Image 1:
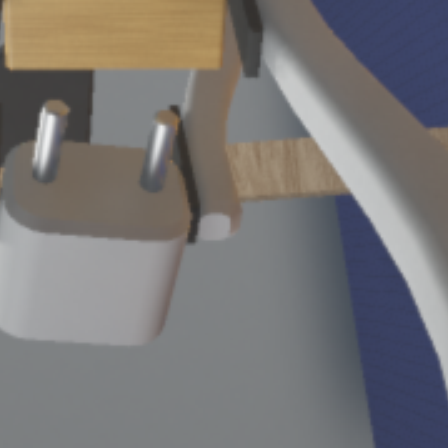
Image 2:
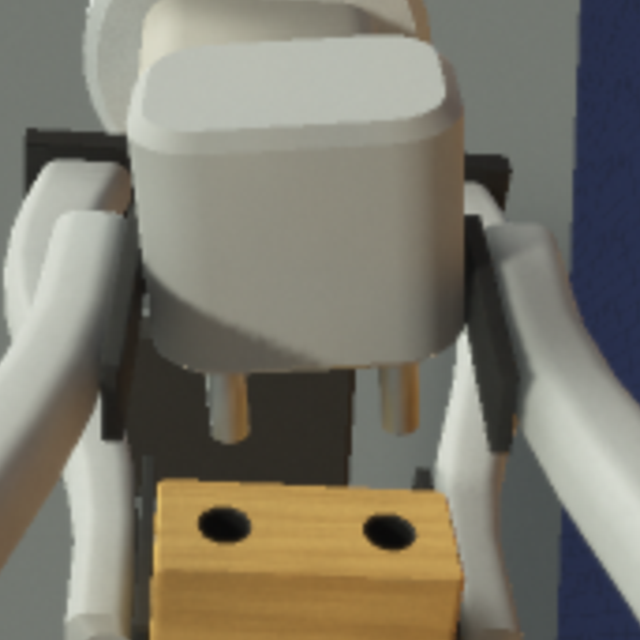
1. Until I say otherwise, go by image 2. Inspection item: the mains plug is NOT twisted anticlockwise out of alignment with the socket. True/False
True

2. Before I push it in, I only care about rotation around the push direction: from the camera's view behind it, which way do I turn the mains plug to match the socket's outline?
Counterclockwise

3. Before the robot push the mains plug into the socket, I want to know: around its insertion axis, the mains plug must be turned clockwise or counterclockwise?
Counterclockwise

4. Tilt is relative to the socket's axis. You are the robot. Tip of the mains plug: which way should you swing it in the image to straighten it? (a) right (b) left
b

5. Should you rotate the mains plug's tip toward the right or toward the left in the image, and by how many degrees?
Toward the left, 9°

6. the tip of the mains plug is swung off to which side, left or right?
right

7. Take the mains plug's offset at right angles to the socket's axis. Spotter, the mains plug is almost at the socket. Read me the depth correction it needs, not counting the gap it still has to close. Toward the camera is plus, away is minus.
+2.1 mm
